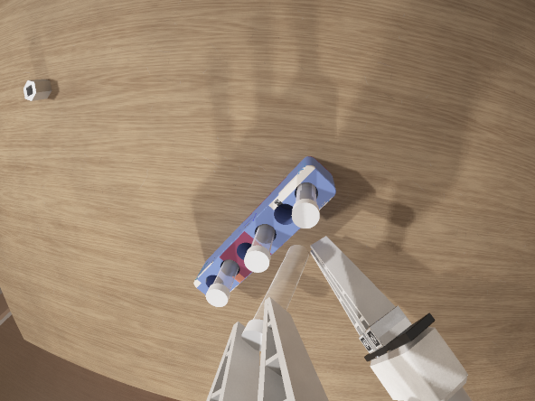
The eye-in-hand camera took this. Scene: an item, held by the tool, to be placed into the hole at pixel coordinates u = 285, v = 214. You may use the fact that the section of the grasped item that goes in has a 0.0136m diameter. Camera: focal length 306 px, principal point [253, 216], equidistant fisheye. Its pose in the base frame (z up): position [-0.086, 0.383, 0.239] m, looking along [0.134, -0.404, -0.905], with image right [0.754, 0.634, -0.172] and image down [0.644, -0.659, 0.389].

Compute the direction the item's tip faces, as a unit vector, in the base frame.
[0.07, 0.25, -0.97]
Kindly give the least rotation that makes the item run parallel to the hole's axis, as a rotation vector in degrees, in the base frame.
[-15, 4, 0]
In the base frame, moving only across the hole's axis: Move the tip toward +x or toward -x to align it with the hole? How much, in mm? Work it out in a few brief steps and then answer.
Move to the right ≈ -12.8 mm, along [0.81, 0.59, 0.00]
Move further from the camera ≈ -10.9 mm, along [0.59, -0.81, 0.00]
x: -12.8 × 0.81 + -10.9 × 0.59 = -16.8 mm
=> -x, 16.8 mm
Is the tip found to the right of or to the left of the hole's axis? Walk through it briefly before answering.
Tip at [299, 252], hole at [285, 214]
Gap along the axis ≈ 33.2 mm
Pushed straight in, it lands at [300, 230]
Its miss has a component of 17.4 px to the right
Scale that way ≈ 1.36 px/mm
Offset = 17.4 / 1.36 = 12.8 mm
=> Right
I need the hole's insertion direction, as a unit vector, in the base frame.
[0.00, 0.00, -1.00]
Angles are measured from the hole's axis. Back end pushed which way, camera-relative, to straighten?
Toward the camera.
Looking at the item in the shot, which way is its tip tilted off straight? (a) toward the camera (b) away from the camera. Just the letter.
a
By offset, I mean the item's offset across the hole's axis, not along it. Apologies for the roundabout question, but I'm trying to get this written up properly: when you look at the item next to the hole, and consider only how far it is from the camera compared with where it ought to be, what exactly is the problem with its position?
It's too far from the camera
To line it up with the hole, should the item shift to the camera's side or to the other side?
the camera's side
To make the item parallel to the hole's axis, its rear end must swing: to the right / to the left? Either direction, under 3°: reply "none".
Right
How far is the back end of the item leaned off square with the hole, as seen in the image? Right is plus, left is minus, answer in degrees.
-12°
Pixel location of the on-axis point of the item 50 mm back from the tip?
[273, 308]
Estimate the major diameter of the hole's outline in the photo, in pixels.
23 px
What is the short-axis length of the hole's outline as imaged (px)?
21 px
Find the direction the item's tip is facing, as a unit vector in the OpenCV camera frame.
[0.38, -0.50, 0.78]
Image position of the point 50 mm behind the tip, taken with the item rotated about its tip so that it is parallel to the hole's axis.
[294, 301]
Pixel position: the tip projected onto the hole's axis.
[281, 234]
